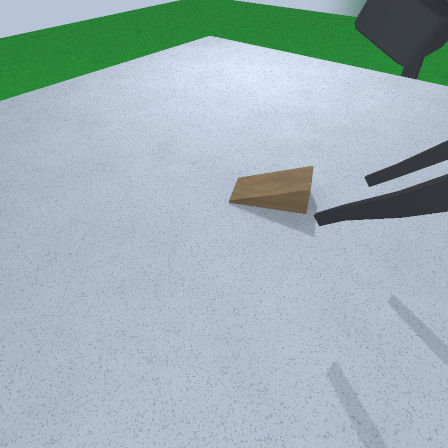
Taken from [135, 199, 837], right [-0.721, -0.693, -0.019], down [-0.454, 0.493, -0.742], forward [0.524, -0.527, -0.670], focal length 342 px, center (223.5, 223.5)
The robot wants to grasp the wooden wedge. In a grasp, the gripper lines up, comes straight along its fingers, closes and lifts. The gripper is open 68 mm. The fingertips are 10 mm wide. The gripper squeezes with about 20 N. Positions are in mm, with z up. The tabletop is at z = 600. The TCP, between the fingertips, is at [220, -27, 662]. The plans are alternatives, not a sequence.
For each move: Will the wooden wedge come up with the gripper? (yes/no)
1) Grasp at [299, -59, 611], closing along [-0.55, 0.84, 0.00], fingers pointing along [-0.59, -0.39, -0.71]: yes
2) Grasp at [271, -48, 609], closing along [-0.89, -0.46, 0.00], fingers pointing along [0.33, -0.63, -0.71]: no
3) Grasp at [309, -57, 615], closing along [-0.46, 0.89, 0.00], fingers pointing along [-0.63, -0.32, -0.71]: yes
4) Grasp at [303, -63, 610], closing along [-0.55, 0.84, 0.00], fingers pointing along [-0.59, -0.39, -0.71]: yes
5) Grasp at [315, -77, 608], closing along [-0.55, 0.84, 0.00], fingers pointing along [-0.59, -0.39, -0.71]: no
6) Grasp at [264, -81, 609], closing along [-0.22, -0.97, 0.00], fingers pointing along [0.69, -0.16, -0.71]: no
